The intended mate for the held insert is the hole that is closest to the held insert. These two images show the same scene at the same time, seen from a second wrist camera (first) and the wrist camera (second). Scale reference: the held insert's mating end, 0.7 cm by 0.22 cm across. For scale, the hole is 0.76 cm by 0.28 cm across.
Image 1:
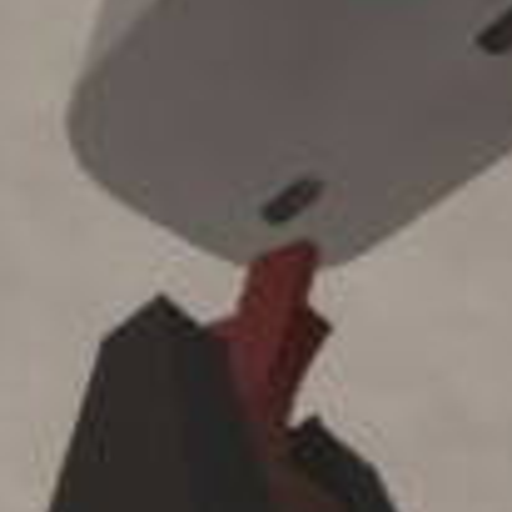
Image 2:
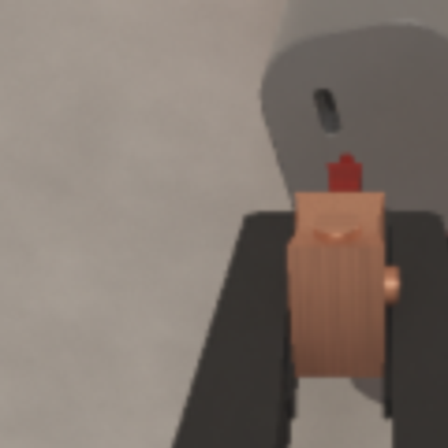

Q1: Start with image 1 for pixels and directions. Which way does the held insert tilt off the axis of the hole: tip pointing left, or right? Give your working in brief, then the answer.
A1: Tip at (286, 254)
10 mm back along its center line: (256, 353)
If it were straight, that would be at (268, 353)
The difference has a component of 11.3 px left
At about 12.77 px/mm, that's 11.3 / 12.77 = 0.9 mm
Its tail end leans asin(0.9 / 10) = 5° that way, so its tip points right
Answer: right
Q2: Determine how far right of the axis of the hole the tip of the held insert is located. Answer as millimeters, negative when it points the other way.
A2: +0.3
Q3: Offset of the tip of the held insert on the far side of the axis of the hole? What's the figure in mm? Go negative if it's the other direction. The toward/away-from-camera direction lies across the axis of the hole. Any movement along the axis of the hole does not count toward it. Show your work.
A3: Image 1: tip at (286, 254), hole at (292, 202)
Image 2: tip at (347, 175), hole at (327, 112)
Let g be the gap along the axis, d the offset away from image 1's camera, and s the offset to the right in image 1
s ≈ 0.3 mm
In image 1 it looks 4.3 mm out along the axis: 0.76 g + 0.65 d = 4.3
In image 2 it looks 8.2 mm out along the axis: 0.48 g - 0.53 d + 0.7 s = 8.2
Solving: g = 10.5 mm, d = -5.6 mm
Answer: -5.6
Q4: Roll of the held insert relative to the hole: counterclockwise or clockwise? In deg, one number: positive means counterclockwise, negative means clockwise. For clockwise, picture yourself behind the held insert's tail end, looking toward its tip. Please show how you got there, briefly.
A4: Across its tip, its midline runs from (277, 246) to (295, 262)
Matched to the hole, that would run from (276, 247) to (297, 261)
So it's rolled about 12° clockwise
Answer: -12
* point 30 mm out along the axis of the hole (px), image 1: (237, 494)
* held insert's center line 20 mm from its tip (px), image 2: (342, 247)
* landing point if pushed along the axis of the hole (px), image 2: (352, 138)
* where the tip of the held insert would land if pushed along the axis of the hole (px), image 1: (304, 161)
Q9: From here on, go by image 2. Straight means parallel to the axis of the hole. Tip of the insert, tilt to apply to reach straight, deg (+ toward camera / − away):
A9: 5°
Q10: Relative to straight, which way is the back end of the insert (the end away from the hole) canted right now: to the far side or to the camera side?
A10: Camera side
